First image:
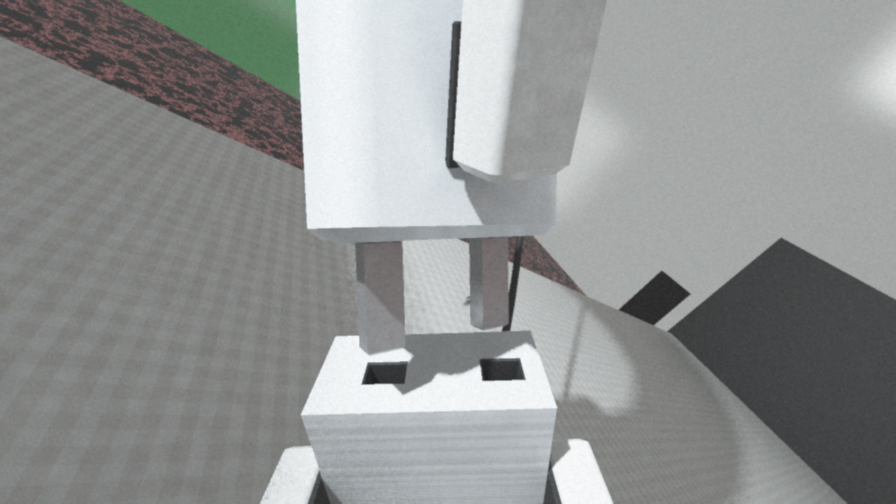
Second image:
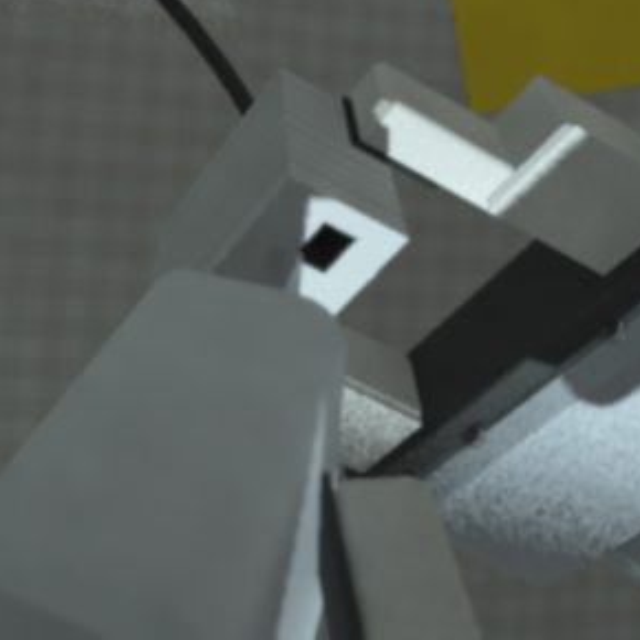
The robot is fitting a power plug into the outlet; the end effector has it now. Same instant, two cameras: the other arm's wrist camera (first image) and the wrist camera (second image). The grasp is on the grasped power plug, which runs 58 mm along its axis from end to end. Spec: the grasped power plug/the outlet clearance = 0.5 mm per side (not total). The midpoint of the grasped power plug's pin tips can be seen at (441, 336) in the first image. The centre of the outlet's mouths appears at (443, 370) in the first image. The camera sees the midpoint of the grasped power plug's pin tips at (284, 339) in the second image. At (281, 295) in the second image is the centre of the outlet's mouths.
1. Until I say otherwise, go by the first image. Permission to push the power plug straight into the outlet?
No. Swing the power plug's rear end 2° to the left and 22° nearer to the camera, pivoting on its leading end. Twist it 33° clockwise, as seen from its rear end. Then guide it straight in.
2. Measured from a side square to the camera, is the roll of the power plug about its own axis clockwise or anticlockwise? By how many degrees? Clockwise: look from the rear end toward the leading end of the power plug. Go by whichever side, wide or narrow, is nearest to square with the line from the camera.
Anticlockwise, 31°
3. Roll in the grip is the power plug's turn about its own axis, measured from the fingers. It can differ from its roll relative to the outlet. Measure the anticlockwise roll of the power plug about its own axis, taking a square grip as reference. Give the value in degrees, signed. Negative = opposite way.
-4
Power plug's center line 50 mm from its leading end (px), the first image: (434, 43)
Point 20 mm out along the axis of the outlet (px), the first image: (437, 279)
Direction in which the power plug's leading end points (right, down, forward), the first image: [0.02, 1.00, 0.07]
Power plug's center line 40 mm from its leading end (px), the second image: (171, 588)
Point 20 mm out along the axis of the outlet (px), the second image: (288, 413)
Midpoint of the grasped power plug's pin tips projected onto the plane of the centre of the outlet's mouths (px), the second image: (281, 295)
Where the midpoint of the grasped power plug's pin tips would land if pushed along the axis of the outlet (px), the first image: (443, 371)
